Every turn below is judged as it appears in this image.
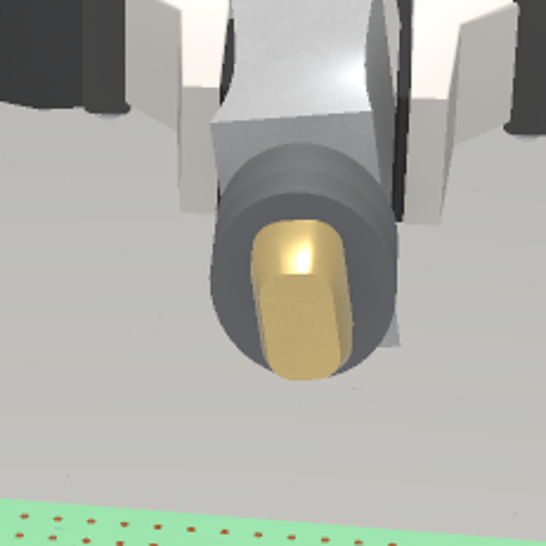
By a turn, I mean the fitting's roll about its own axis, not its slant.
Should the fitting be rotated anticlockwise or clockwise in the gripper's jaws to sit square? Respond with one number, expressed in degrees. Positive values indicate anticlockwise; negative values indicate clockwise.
-8
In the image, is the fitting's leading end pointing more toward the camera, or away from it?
toward
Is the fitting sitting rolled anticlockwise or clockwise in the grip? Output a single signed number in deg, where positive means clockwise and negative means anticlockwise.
-8
